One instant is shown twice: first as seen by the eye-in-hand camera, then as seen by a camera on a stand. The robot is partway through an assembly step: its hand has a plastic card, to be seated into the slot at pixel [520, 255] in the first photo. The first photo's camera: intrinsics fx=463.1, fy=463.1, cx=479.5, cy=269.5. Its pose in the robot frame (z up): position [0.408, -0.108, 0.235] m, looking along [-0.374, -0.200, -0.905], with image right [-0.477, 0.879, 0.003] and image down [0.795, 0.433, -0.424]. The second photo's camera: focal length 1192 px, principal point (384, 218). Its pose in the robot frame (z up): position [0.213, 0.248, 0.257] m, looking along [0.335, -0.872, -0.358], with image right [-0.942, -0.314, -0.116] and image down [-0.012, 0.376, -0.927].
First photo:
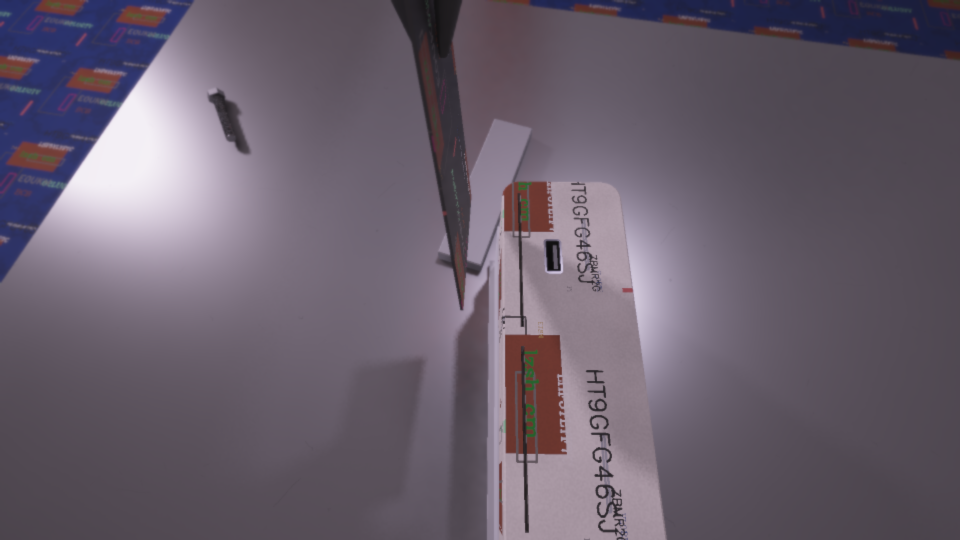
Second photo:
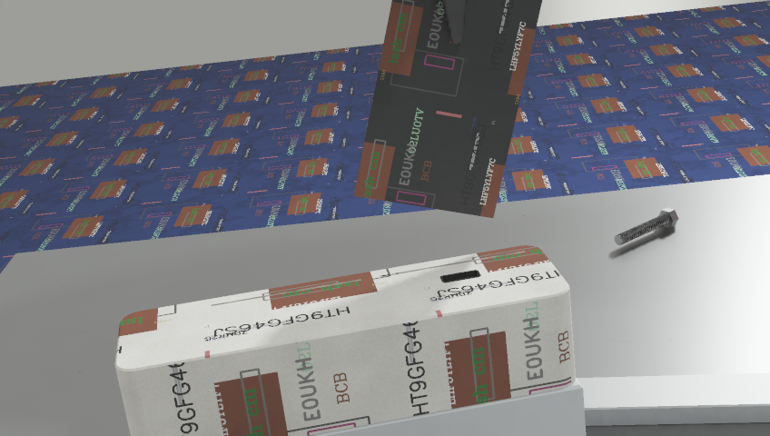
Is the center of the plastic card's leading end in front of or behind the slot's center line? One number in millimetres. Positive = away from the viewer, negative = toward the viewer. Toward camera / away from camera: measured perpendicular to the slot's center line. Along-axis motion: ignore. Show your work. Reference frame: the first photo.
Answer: The first photo: tip at (466, 246), slot at (520, 255)
The second photo: tip at (424, 207), slot at (453, 263)
Let g be the gap along the axis, d the offset away from the first photo's camera, and s the offset to the right in the first photo
s ≈ -18.8 mm
In the first photo it looks -0.3 mm out along the axis: 0.46 g + 0.88 d + 0.11 s = -0.3
In the second photo it looks 22.1 mm out along the axis: 0.92 g + 0.04 d - 0.4 s = 22.1
Solving: g = 16.1 mm, d = -6.4 mm
So: -6.4
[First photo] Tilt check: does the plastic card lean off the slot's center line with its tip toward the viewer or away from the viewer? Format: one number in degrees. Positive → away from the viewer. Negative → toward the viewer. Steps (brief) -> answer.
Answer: Tip at (466, 246)
50 mm back along its center line: (445, 100)
If it were straight, that would be at (461, 144)
The difference has a component of 51.4 px away from the viewer
At about 3.22 px/mm, that's 51.4 / 3.22 = 16.0 mm
Its tail end leans asin(16.0 / 50) = 19° that way, so its tip points toward the viewer
So: -19
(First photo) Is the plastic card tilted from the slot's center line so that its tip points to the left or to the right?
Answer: right
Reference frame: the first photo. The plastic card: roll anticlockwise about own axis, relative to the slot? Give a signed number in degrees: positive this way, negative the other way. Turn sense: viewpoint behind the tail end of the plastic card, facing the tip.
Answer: 0
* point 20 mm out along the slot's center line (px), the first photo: (525, 227)
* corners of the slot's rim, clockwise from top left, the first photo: (517, 195), (520, 195), (523, 323), (520, 323)
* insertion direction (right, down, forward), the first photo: [0.00, 0.42, 0.91]
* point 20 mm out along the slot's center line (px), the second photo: (448, 212)
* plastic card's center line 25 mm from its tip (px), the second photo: (438, 141)
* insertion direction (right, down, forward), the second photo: [0.12, 0.93, 0.36]
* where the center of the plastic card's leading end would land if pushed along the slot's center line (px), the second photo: (428, 247)
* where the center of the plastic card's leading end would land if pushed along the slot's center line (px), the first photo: (467, 268)
